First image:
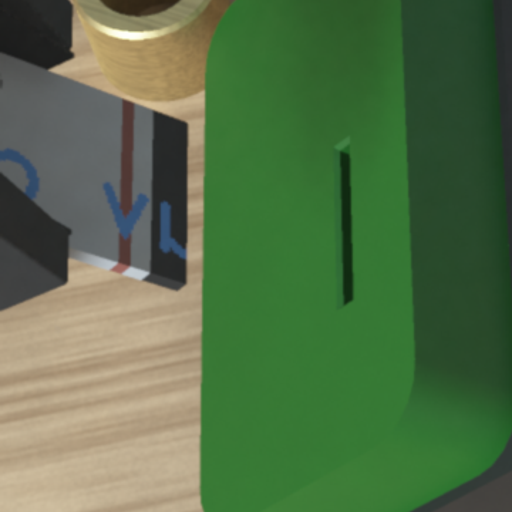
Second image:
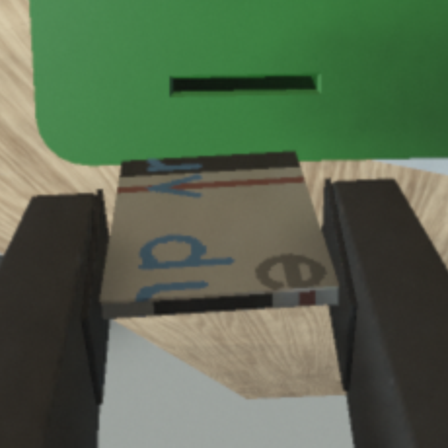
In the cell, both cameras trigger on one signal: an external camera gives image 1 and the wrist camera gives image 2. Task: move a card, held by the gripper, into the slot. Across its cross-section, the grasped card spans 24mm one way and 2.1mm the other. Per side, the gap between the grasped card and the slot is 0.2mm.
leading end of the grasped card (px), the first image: (183, 205)
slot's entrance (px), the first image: (343, 221)
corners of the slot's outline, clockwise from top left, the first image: (336, 149), (347, 141), (350, 297), (339, 304)
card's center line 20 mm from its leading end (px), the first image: (37, 155)
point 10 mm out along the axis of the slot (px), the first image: (281, 200)
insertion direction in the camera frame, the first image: [0.71, 0.26, 0.66]
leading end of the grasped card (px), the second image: (209, 162)
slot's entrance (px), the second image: (245, 85)
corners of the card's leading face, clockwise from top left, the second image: (121, 160), (295, 150), (295, 164), (122, 174)
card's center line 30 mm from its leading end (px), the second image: (219, 292)
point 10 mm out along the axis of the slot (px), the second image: (250, 107)
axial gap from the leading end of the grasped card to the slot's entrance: 25.7 mm
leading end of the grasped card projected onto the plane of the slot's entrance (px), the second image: (205, 93)
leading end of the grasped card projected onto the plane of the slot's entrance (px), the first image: (350, 261)
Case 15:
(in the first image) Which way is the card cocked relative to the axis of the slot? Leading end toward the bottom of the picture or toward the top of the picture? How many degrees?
0°
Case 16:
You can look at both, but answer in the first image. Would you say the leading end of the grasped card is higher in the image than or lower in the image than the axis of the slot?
lower
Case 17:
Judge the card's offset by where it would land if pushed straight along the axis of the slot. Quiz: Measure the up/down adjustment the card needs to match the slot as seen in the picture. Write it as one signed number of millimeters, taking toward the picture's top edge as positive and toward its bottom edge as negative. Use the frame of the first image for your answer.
+4.8 mm
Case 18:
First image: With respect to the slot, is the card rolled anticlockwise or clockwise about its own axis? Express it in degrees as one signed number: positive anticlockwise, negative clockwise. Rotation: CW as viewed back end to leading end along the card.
2
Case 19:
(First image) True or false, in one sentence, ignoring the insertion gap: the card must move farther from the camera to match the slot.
True, it must move farther from the camera.
